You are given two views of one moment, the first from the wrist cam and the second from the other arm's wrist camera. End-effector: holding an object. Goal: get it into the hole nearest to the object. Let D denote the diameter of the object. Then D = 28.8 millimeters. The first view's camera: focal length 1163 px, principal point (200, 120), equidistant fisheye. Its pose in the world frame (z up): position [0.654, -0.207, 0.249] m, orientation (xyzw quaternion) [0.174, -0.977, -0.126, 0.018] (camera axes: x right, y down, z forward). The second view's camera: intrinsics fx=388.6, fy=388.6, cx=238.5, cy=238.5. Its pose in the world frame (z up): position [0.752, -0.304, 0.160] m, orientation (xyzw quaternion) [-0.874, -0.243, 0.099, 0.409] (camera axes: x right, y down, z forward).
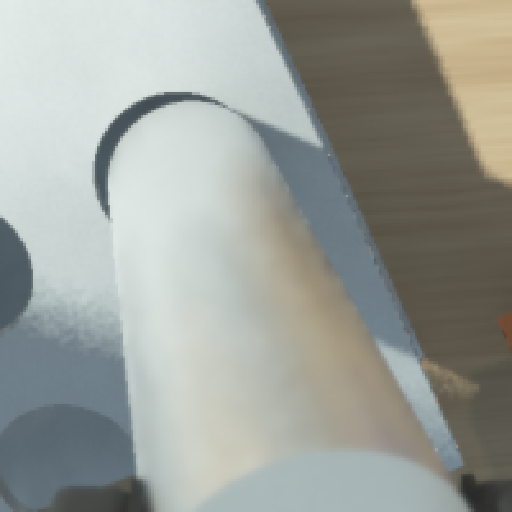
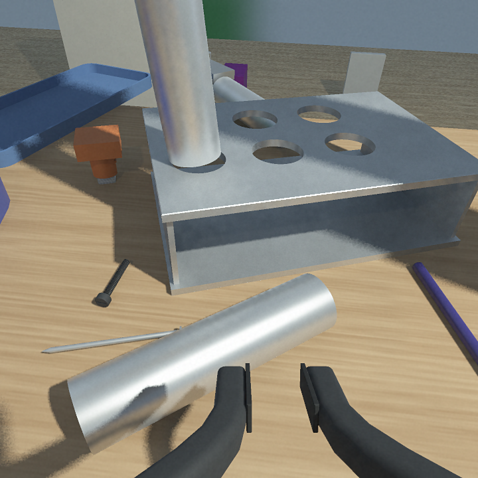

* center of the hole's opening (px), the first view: (178, 175)
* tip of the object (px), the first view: (190, 181)
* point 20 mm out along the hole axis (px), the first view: (175, 212)
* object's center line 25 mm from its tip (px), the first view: (206, 232)
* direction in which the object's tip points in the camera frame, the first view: [-0.11, -0.26, 0.96]
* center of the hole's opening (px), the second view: (198, 159)
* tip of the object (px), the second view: (194, 154)
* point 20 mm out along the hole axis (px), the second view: (197, 124)
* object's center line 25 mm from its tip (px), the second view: (187, 109)
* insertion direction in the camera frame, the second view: [-0.03, 0.76, 0.64]
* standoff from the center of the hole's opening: 2.3 mm
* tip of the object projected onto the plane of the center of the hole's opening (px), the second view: (195, 158)
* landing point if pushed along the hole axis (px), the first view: (190, 177)
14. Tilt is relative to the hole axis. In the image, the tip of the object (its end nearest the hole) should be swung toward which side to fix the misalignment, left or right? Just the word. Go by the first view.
right
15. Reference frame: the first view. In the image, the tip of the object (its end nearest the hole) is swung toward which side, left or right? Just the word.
left
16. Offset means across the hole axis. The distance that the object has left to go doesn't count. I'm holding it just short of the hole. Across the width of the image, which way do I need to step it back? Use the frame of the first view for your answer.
To the left.
